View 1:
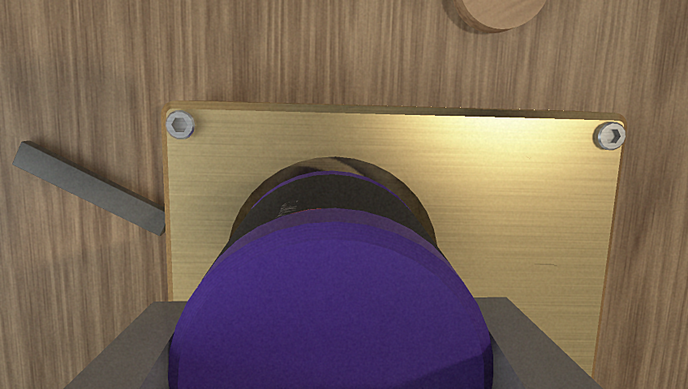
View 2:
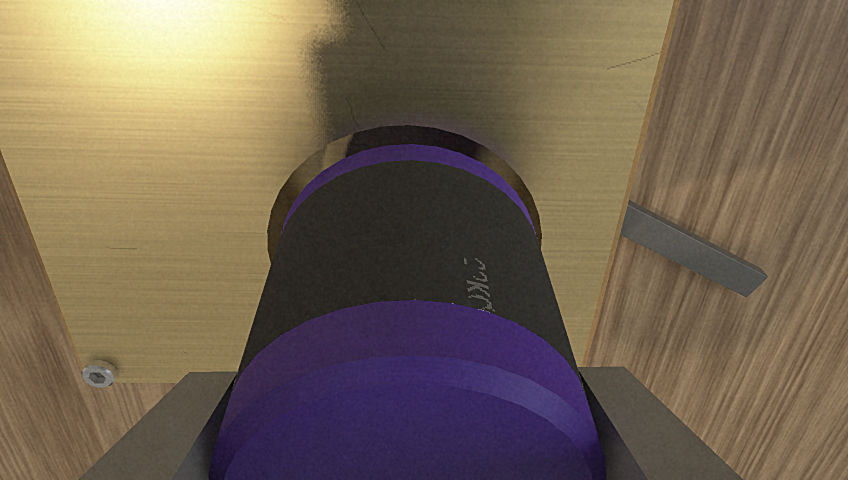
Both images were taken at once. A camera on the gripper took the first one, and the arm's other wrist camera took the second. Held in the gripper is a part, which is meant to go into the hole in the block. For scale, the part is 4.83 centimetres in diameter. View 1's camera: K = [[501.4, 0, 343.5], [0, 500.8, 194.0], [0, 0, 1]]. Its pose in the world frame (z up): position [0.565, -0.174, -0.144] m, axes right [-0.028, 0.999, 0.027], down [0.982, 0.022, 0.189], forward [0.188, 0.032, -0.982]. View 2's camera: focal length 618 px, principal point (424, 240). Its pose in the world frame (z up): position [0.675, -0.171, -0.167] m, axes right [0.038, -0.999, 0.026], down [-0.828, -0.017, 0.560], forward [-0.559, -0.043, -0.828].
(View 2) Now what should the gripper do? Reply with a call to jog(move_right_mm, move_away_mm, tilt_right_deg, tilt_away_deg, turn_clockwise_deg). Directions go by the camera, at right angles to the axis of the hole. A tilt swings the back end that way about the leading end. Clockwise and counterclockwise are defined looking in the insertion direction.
jog(-0.7, 0.5, 0, 0, 0)
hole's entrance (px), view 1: (333, 261)
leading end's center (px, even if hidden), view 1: (330, 265)
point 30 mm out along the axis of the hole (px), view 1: (334, 310)
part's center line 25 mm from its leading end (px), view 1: (331, 305)
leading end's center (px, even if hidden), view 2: (408, 254)
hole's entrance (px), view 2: (405, 252)
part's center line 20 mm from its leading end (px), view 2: (409, 324)
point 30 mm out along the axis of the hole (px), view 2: (405, 363)
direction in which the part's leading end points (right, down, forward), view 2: [-0.02, -0.56, 0.83]
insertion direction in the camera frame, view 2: [-0.03, -0.56, 0.83]
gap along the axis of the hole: 1.4 mm
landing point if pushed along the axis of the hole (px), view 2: (408, 250)
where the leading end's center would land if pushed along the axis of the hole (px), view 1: (330, 263)

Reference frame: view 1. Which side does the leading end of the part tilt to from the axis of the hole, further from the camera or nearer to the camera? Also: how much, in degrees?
0°

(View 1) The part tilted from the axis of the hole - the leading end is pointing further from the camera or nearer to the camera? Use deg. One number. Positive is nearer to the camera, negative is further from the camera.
0

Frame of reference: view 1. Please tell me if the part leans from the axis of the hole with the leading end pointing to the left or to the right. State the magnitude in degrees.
0°
